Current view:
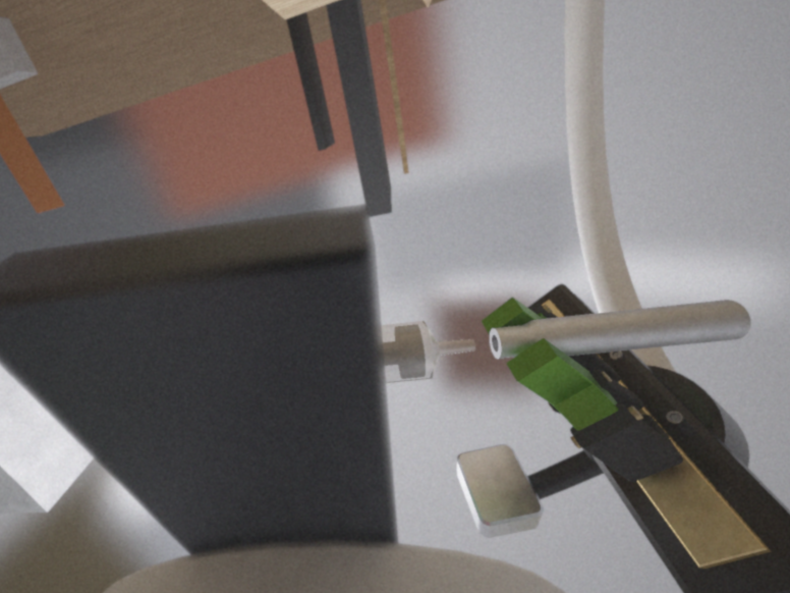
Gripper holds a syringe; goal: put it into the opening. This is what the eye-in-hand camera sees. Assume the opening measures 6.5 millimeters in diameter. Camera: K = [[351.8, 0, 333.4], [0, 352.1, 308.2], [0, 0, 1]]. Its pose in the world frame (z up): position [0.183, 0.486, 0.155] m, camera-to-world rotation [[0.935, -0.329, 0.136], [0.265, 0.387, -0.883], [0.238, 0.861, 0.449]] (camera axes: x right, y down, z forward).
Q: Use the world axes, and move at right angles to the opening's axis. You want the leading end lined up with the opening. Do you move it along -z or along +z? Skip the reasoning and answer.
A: +z

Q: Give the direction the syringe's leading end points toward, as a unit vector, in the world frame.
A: [0.95, 0.29, 0.10]

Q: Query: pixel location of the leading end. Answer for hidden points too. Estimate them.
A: x=473, y=344

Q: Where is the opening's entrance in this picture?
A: x=495, y=343

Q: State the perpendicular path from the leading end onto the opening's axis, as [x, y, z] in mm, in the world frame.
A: [6.9, -30.1, 22.2]

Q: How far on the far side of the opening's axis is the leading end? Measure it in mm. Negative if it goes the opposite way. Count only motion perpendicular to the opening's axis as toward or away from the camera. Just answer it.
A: -38

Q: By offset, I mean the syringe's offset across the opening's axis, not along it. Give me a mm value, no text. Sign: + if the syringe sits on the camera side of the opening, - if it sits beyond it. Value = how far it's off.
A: 38

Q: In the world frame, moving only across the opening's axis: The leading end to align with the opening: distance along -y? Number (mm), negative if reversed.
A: 30

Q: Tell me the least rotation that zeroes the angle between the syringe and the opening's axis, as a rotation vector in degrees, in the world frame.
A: [0, 0, 0]

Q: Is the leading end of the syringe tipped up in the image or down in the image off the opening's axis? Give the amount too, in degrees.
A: 0 degrees

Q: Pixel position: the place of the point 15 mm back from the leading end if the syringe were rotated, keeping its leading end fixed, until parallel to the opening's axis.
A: x=417, y=350

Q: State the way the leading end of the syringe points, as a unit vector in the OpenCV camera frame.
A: [0.99, -0.11, -0.08]

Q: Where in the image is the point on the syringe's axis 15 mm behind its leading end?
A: x=417, y=350

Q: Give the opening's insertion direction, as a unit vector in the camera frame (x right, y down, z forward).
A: [0.99, -0.11, -0.08]
